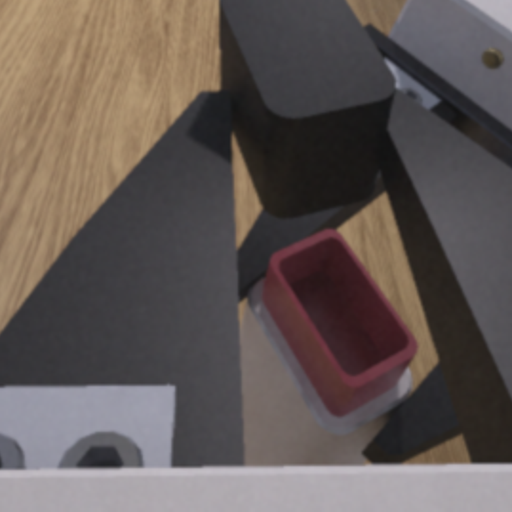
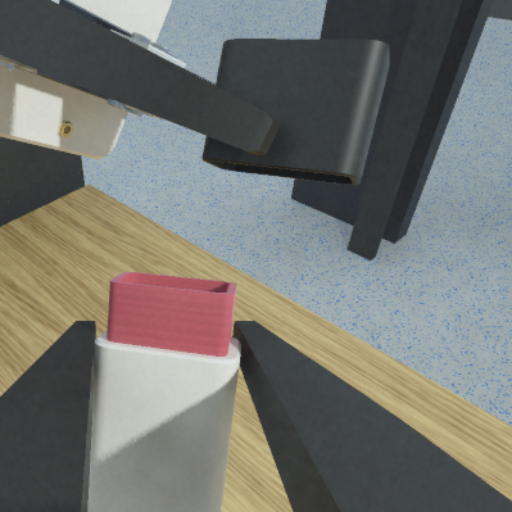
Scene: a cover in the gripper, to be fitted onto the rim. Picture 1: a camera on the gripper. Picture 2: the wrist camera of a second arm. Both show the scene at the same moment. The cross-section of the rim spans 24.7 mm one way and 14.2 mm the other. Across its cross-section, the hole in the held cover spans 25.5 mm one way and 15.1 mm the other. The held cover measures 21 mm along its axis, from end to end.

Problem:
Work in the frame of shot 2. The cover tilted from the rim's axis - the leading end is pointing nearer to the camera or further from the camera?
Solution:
Nearer
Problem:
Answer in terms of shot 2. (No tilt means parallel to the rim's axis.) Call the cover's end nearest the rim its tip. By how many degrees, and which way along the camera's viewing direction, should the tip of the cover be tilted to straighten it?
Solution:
3° away from the camera
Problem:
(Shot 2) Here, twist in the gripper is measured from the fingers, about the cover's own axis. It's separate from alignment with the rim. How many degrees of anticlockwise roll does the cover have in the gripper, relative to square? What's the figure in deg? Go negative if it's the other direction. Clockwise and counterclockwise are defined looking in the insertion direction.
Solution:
15
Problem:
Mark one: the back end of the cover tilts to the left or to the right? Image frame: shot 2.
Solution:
right
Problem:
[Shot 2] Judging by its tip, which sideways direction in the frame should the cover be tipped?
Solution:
Right
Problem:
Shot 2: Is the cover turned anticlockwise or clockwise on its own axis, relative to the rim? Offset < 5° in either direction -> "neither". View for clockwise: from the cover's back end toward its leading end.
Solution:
Clockwise
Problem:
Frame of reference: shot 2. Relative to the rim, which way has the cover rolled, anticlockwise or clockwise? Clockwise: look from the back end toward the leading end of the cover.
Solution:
Clockwise
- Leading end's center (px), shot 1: (293, 138)
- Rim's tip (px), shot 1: (341, 302)
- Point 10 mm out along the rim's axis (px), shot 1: (354, 271)
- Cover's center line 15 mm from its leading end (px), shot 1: (299, 68)
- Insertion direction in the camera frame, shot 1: [-0.08, 0.70, 0.71]
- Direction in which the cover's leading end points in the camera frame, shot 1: [0.01, 0.73, 0.68]
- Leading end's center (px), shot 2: (279, 172)
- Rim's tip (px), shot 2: (174, 282)
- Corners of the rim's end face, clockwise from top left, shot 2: (107, 281), (124, 271), (237, 282), (234, 295)
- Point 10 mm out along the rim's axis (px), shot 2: (178, 233)
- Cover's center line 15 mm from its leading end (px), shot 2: (297, 89)
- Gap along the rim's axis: 22.7 mm
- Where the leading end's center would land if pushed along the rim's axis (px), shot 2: (264, 289)
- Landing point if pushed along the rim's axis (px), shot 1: (274, 219)
